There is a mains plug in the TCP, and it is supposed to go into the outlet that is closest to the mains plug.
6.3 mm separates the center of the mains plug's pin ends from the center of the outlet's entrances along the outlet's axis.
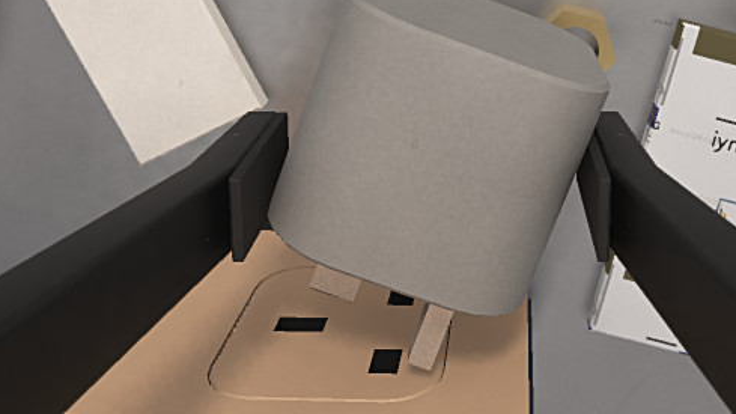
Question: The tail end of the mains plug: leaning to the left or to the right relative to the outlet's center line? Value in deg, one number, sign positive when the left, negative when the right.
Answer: -20
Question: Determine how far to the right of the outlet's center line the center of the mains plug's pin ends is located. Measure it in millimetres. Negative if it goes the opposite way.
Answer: +5.5
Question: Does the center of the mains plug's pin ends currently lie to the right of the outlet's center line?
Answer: Yes
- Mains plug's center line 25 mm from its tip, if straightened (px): [369, 169]
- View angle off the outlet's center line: 60 degrees
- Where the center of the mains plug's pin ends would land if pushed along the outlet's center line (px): [373, 338]
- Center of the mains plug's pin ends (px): [372, 305]
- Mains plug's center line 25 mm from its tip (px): [421, 177]
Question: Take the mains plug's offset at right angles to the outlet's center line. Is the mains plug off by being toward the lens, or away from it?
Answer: Toward the lens, 5.2 mm.
